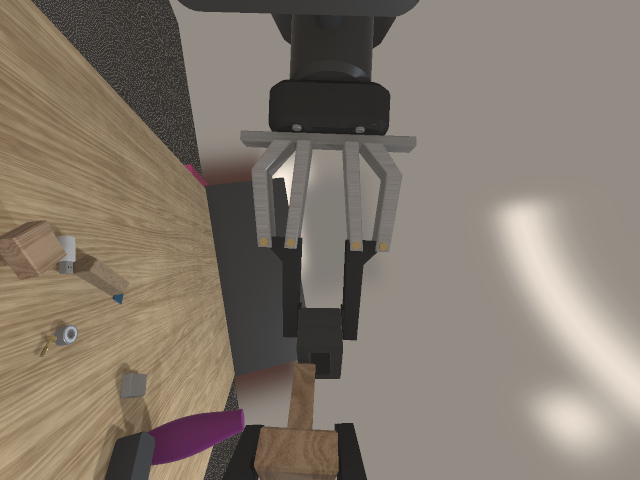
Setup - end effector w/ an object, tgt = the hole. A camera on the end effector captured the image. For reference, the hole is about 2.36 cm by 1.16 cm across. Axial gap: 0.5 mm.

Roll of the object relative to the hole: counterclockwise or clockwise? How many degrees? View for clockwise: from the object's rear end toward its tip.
Clockwise, 3 deg
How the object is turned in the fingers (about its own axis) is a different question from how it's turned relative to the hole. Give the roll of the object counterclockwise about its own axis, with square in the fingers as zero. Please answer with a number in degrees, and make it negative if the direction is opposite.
-3
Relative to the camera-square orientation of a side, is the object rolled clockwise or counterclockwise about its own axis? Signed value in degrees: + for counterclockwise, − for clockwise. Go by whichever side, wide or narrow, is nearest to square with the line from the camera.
+1
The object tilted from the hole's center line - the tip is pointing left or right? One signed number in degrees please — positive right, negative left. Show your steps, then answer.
Tip at (305,372)
30 mm back along its center line: (299,438)
If it were straight, that would be at (301,438)
The difference has a component of 1.4 px left
At about 2.16 px/mm, that's 1.4 / 2.16 = 0.6 mm
Its rear end leans asin(0.6 / 30) = 1° that way, so its tip points right
Answer: +1
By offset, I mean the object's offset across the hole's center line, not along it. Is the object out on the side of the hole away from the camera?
Yes
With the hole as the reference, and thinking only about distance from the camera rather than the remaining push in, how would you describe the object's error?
Further from the camera than the target
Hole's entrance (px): (319,364)
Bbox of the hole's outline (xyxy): [308, 352, 331, 374]
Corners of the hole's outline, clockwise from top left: (308,352), (331,352), (330,374), (309,374)
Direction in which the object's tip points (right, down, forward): [0.04, -0.61, 0.79]
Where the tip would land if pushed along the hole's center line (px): (305,371)
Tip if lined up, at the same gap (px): (319,365)
